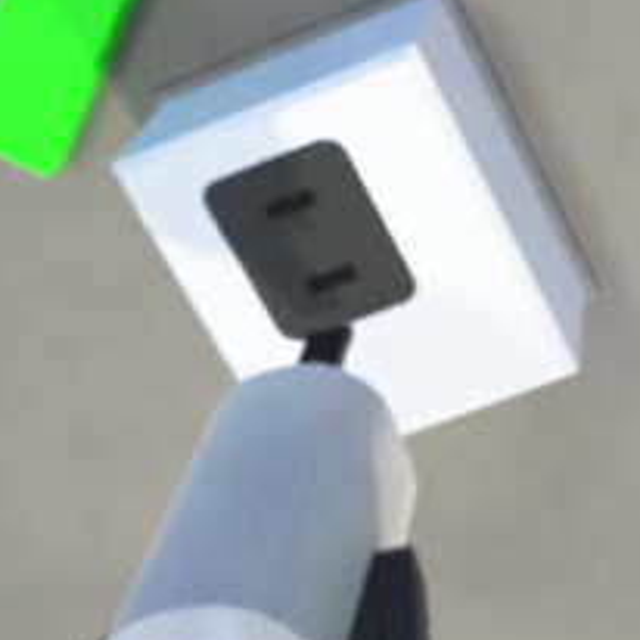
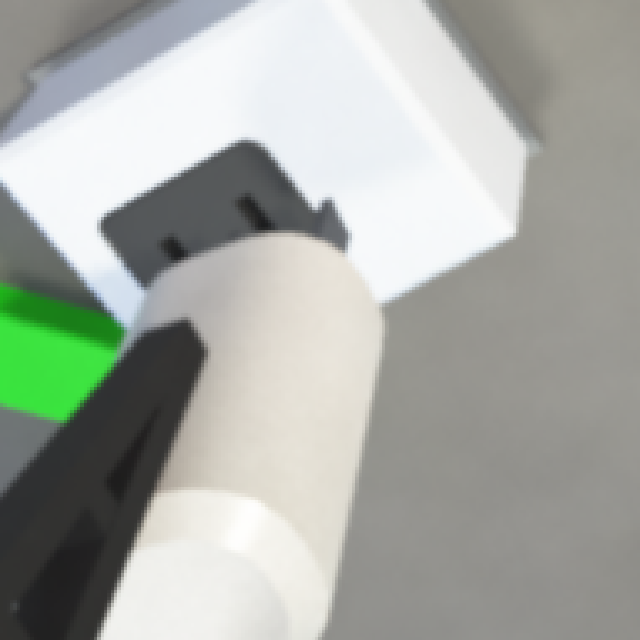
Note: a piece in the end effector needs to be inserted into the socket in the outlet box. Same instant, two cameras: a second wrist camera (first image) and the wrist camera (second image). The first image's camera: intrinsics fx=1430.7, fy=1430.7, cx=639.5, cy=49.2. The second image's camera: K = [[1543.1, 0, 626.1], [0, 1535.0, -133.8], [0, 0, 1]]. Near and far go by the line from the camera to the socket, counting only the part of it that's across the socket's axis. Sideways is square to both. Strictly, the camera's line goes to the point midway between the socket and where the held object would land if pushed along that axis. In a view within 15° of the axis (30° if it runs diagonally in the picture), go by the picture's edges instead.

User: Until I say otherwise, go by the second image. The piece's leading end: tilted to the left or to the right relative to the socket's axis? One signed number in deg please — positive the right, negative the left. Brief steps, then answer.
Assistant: Leading end at (291, 232)
50 mm back along its center line: (198, 520)
If it were straight, that would be at (185, 520)
The difference has a component of 12.4 px to the right
At about 10.35 px/mm, that's 12.4 / 10.35 = 1.2 mm
Its tail end leans asin(1.2 / 50) = 1° that way, so its leading end points to the left
=> -1
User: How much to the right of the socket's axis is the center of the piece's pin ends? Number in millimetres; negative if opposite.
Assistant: 8.5
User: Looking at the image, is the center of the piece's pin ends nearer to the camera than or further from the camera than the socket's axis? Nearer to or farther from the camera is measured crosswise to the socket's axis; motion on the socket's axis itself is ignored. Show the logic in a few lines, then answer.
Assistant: The second image: leading end at (291, 232), socket at (218, 238)
The first image: leading end at (346, 370), socket at (311, 242)
Let g be the gap along the axis, d the offset away from the second image's camera, and s the offset to the right in the second image
s ≈ 8.5 mm
In the second image it looks -3.9 mm out along the axis: 0.59 g + 0.81 d - 0.03 s = -3.9
In the first image it looks 11.6 mm across the axis (right is positive): -1.0 d - 0.09 s = 11.6
Solving: g = 10.8 mm, d = -12.4 mm
=> nearer
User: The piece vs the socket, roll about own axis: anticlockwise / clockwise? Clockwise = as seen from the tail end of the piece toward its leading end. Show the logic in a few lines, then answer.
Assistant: Across its leading end, its midline runs from (241, 250) to (342, 214)
Matched to the socket, that would run from (246, 257) to (337, 207)
So it's rolled about 10° clockwise
=> clockwise
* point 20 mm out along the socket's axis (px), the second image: (178, 329)
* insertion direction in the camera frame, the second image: [0.00, -0.34, 0.94]
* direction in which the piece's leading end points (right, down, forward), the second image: [-0.02, -0.34, 0.94]
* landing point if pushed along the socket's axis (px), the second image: (308, 187)
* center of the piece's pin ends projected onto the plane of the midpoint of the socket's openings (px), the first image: (361, 328)
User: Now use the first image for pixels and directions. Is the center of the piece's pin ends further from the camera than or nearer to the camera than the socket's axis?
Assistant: further
